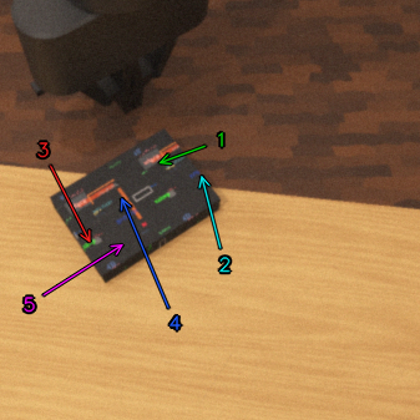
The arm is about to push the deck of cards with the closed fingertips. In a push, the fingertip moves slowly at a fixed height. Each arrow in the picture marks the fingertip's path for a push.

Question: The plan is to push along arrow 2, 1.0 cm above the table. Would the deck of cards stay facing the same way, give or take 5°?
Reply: No.

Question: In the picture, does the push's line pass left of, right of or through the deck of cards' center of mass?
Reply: Right of it

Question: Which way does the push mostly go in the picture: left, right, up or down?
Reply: up

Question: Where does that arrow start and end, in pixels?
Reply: From (220, 248) to (201, 176)
